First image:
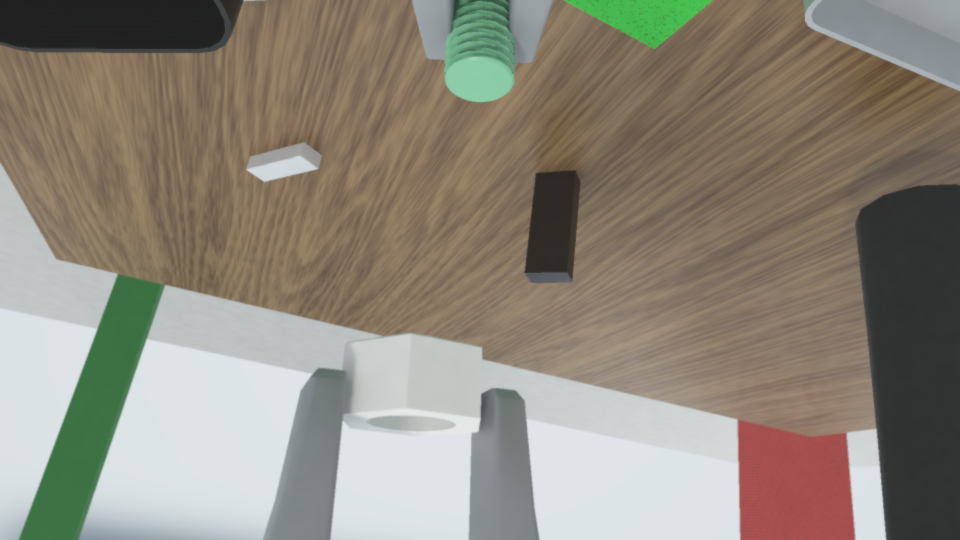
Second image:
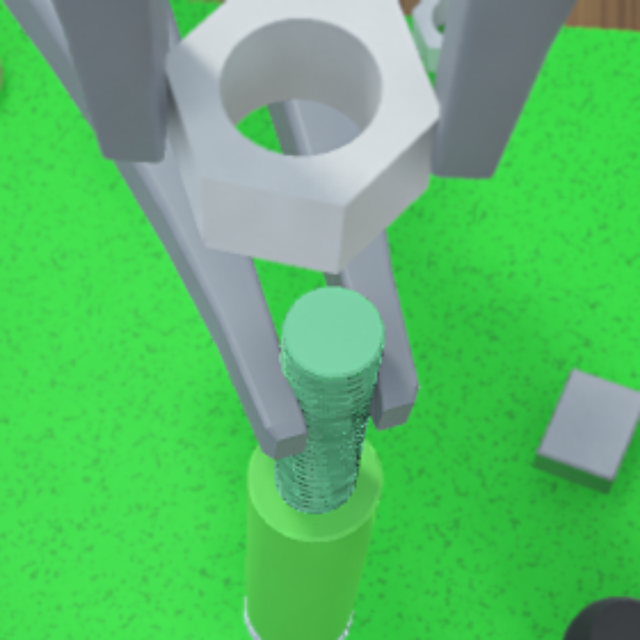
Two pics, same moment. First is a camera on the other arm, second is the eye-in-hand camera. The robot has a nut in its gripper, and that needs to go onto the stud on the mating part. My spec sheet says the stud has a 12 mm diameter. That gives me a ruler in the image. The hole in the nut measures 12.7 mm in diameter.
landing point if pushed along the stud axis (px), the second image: [281, 395]
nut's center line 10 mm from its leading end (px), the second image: [300, 87]
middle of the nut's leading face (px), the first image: [416, 354]
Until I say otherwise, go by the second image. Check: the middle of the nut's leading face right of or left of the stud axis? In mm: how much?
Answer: 5.1 mm left
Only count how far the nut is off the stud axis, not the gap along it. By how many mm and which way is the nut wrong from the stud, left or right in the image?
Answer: 5.1 mm left
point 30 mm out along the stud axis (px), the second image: [353, 181]
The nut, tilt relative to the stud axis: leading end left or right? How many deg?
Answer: 0°
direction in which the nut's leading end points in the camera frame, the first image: [0.02, -0.92, 0.39]
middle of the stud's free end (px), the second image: [333, 330]
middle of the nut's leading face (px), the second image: [296, 163]
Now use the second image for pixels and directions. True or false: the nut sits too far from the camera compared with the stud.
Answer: False
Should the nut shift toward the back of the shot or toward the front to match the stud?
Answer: Toward the back
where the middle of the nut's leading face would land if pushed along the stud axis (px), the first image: [432, 102]
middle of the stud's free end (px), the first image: [479, 81]
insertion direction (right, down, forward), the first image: [0.03, -0.92, 0.38]
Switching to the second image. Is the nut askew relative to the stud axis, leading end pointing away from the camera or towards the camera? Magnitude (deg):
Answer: 1° towards
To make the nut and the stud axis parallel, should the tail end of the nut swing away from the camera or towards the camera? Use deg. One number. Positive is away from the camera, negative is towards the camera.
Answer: -1
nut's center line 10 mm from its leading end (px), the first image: [411, 422]
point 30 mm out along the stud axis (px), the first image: [474, 246]
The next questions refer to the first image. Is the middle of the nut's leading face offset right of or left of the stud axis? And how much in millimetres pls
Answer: 7.8 mm left
